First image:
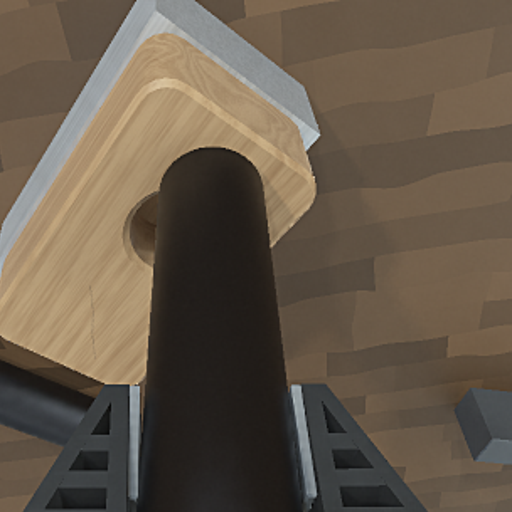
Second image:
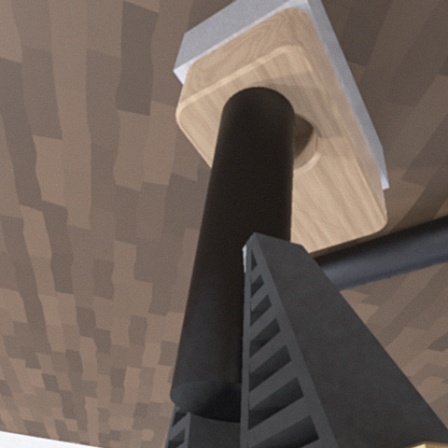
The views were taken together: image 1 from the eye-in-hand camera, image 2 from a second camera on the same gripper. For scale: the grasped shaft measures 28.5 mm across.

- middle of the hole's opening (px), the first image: (179, 237)
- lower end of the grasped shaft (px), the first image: (210, 196)
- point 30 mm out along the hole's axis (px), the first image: (182, 304)
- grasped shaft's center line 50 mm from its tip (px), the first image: (214, 318)
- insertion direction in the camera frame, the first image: [-0.02, -0.75, 0.66]
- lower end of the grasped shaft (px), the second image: (257, 120)
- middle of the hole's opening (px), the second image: (281, 147)
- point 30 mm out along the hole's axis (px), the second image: (280, 197)
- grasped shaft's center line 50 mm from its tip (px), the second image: (247, 216)
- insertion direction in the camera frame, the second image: [0.11, -0.79, 0.60]
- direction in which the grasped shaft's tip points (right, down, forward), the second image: [0.12, -0.82, 0.56]
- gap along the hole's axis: 2.3 mm
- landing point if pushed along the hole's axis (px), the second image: (258, 116)
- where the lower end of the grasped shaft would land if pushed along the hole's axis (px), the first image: (210, 191)

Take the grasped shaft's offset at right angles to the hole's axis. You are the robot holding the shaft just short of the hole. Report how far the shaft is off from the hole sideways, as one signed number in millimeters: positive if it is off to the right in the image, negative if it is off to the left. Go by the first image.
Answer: +9.7 mm

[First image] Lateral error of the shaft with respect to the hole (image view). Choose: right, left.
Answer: Right

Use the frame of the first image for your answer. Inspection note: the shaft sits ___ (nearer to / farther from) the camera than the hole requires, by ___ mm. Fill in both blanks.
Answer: Nearer to, 14.1 mm

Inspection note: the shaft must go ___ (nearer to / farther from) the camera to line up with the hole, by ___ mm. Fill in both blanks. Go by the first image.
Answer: Farther from, 14.1 mm

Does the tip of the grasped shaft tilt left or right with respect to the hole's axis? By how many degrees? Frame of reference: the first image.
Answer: right, 3°

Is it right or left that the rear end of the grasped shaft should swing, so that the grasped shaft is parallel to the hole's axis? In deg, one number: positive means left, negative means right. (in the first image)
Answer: -3

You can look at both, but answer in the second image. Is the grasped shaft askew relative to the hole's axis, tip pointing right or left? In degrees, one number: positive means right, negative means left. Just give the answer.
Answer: 1

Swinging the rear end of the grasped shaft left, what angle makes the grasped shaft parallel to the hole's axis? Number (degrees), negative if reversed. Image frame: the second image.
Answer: -1
